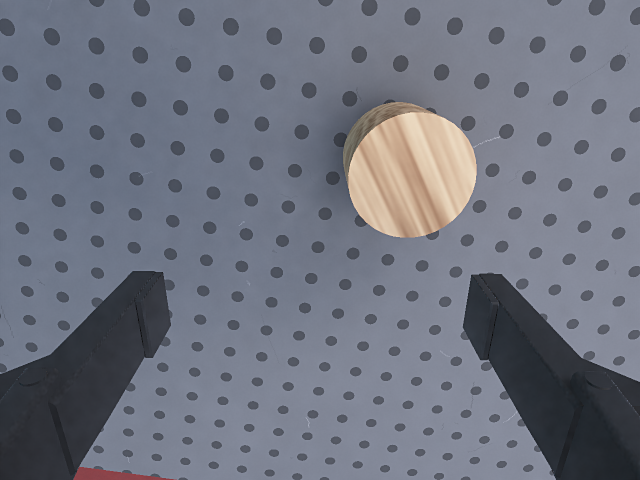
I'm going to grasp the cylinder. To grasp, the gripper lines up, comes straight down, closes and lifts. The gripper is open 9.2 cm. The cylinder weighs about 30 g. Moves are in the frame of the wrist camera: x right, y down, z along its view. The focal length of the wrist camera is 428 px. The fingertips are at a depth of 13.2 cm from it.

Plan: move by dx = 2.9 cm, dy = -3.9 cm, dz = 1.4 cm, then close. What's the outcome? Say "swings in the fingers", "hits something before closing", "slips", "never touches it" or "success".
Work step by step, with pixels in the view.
Open fingertips: (268, 178) and (538, 180)
Their height above the table: 3.1 cm
Way in: clear.
The fingers overlap it by 0.4 cm from their tips.
Width at the pads: 4.2 cm
Once gripped, the pads press on it head-on.
Weight: about 30 g
Center of mass: (402, 166), 0.1 cm horizontally from the middle of where it's gripped
The pads can hold that.
Answer: success

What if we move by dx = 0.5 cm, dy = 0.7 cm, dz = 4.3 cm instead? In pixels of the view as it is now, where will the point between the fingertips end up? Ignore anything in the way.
(329, 303)

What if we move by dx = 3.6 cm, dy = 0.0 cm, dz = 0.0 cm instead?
(434, 300)

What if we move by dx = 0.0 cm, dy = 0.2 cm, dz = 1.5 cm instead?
(317, 298)

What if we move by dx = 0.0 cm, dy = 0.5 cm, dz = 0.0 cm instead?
(317, 316)

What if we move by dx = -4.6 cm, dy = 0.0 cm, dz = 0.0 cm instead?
(167, 300)

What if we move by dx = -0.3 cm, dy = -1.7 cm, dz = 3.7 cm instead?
(310, 243)

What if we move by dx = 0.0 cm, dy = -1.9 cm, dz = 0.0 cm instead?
(317, 237)

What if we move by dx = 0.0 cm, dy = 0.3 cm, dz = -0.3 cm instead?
(317, 312)
